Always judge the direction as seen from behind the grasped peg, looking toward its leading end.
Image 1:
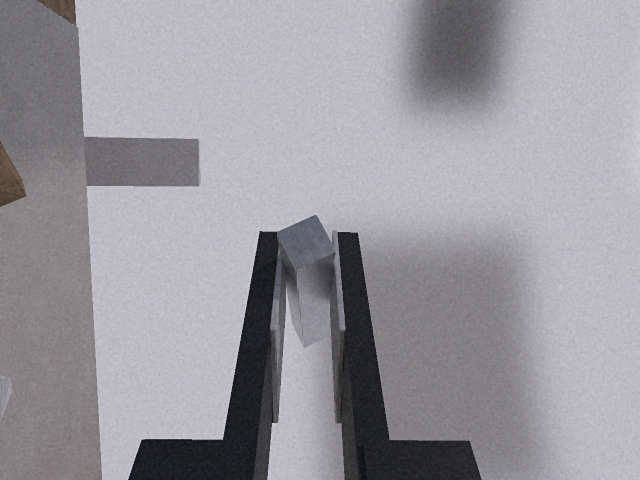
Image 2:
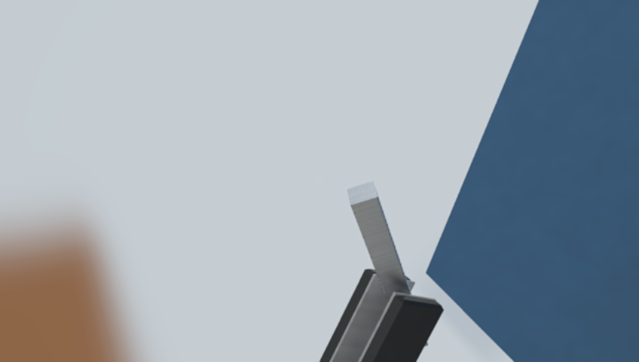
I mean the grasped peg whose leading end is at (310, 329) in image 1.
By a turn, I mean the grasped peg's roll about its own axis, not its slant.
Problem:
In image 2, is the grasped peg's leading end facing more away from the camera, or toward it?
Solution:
toward
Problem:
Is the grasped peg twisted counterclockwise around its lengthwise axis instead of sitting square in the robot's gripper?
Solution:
yes
